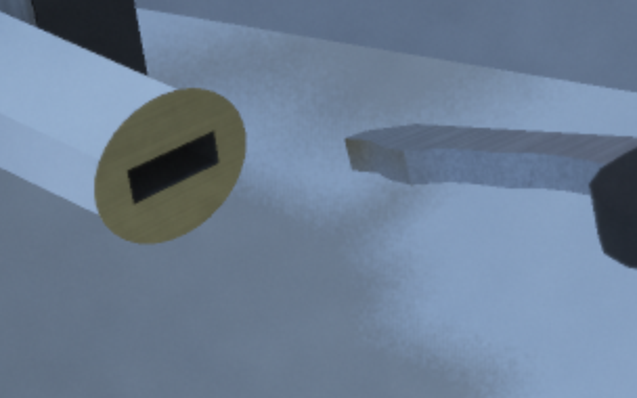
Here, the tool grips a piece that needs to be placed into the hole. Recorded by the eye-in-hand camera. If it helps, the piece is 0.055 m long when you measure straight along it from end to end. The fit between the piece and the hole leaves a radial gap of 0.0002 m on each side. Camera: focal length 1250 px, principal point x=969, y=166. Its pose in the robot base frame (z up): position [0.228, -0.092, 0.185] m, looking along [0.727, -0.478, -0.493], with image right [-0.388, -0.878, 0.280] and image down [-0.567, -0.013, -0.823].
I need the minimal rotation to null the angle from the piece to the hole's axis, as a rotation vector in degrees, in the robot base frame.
[13, -14, 1]

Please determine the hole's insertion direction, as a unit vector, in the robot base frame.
[0.72, 0.69, -0.09]

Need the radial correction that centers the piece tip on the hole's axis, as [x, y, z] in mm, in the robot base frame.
[-6.2, 6.3, -1.6]

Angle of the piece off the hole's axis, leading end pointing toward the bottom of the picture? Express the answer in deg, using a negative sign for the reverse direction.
+13

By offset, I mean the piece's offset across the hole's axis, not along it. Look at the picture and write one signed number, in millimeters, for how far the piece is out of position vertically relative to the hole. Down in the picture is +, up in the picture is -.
-7.1 mm

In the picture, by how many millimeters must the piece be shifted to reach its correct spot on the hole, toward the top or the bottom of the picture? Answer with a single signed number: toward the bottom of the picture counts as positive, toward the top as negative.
+7.1 mm

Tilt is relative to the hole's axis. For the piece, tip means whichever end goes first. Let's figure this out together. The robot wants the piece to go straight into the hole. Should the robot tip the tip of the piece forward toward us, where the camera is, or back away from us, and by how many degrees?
Forward toward us, 14 degrees.

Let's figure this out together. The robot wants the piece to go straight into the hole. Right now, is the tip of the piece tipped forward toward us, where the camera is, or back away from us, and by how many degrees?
Back away from us, 14 degrees.

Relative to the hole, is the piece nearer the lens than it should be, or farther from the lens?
Farther

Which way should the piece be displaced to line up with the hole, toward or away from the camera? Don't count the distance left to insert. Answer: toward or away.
toward

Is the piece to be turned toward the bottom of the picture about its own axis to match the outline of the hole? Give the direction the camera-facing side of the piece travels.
Yes

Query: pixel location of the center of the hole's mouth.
x=174, y=166

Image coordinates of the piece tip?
x=358, y=150

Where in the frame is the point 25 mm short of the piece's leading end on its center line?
x=598, y=167

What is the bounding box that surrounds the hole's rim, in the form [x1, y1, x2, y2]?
[126, 130, 218, 204]

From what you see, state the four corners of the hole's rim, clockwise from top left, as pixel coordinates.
x=126, y=170, x=213, y=130, x=218, y=162, x=133, y=204

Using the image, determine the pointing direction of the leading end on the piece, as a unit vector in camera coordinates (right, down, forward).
[-0.91, -0.06, 0.40]

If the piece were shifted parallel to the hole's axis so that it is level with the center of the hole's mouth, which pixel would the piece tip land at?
x=267, y=110

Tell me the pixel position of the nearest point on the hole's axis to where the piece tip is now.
x=269, y=210
